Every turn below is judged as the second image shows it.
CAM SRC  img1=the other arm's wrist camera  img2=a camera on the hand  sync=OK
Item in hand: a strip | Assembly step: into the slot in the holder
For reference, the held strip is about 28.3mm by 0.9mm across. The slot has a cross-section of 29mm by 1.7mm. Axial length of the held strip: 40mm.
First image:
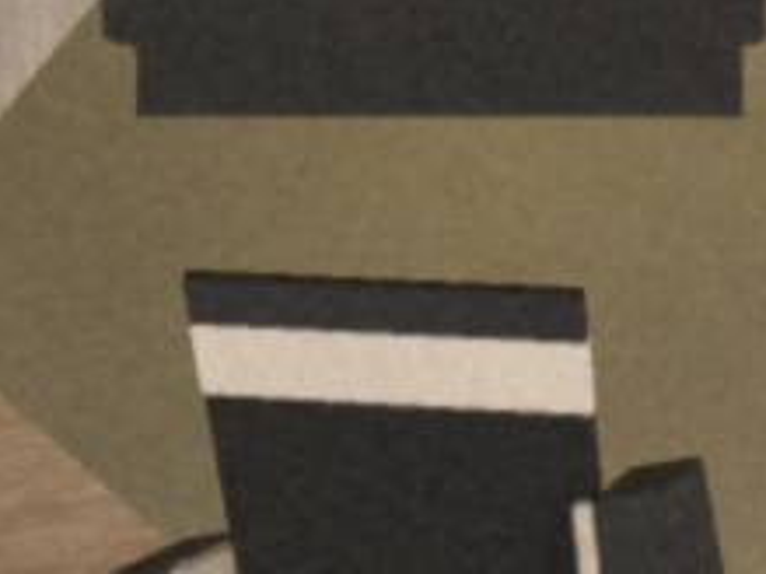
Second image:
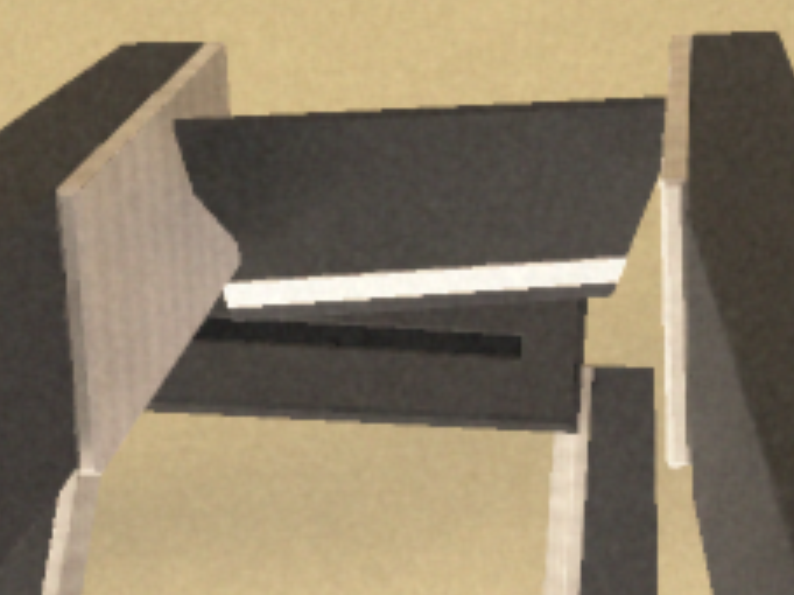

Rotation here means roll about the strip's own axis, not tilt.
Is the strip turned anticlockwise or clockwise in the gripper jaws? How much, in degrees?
6° anticlockwise
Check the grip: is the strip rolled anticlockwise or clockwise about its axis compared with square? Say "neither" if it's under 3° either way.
Anticlockwise
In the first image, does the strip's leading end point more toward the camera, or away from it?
Toward
